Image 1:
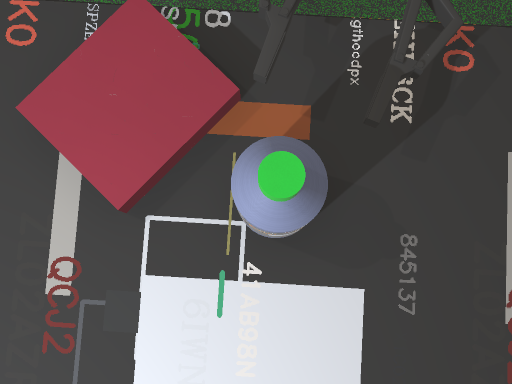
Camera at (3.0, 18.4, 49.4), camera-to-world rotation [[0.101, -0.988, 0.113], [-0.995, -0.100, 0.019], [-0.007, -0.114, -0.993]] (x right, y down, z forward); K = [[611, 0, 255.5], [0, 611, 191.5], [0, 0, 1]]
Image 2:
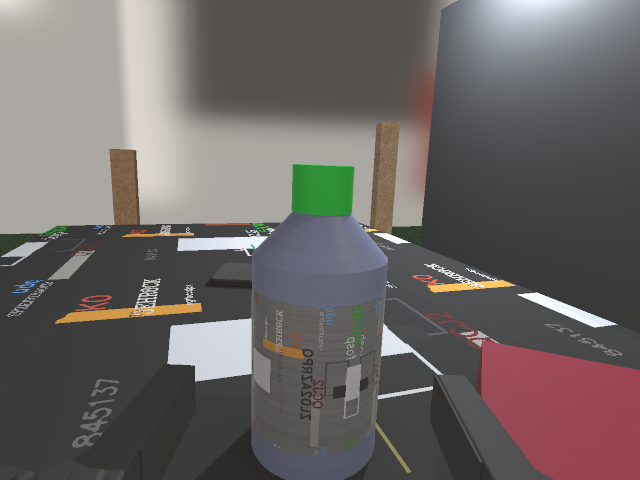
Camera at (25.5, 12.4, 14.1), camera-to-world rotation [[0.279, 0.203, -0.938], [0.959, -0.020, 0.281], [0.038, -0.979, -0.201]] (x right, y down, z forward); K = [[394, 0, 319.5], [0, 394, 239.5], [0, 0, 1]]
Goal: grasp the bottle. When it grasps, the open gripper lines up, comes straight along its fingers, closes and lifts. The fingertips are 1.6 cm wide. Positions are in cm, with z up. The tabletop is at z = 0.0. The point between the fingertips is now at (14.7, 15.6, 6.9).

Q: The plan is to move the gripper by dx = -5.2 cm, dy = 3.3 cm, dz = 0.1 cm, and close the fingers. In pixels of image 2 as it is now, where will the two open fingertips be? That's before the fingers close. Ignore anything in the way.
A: (272, 315) and (433, 321)

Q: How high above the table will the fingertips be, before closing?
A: 7.0 cm

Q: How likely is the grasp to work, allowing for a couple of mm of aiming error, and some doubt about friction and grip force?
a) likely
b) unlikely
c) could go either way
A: b
